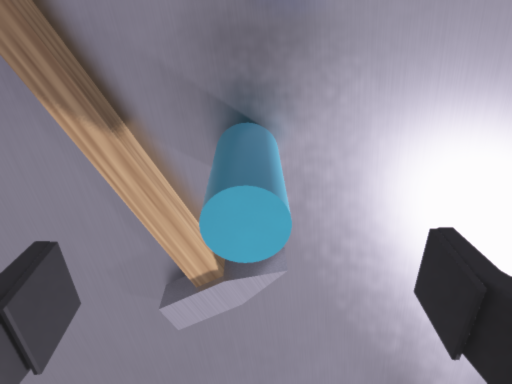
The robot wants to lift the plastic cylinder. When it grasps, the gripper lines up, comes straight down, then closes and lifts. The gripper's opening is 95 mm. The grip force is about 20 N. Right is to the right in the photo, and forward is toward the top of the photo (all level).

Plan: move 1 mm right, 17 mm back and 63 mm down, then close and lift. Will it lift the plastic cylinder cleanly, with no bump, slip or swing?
Yes.
